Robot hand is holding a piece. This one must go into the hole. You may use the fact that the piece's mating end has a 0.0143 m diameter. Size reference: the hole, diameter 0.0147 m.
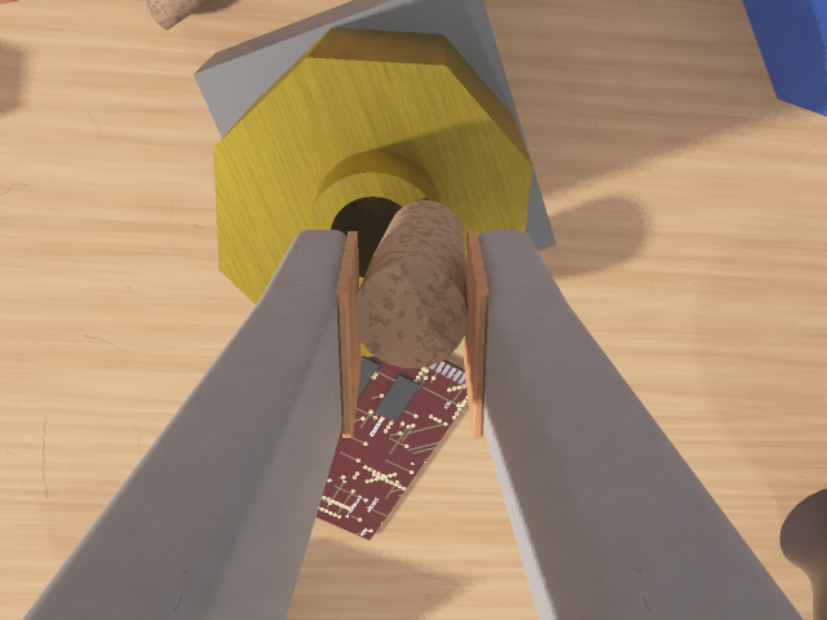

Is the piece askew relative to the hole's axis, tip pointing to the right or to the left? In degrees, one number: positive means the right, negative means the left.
3.4
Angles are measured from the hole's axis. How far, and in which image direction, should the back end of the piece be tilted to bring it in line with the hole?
3.4° to the right
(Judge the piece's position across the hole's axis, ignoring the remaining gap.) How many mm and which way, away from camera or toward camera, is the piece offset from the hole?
2 mm toward the camera.
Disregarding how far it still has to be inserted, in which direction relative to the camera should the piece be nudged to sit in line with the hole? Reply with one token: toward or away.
away
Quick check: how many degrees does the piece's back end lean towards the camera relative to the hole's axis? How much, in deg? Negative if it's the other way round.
0.8
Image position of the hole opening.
(373, 238)
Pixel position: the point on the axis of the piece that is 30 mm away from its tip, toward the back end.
(411, 310)
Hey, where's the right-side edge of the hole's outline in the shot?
(417, 243)
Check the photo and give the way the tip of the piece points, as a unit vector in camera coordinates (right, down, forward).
[0.08, -0.41, 0.91]
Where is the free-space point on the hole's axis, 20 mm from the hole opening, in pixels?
(365, 287)
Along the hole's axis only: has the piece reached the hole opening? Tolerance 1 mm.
yes
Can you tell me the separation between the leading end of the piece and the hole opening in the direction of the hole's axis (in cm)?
0.1 cm
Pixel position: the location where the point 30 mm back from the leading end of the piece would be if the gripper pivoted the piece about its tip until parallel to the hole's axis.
(424, 315)
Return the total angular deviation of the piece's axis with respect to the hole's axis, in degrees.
3.5 deg
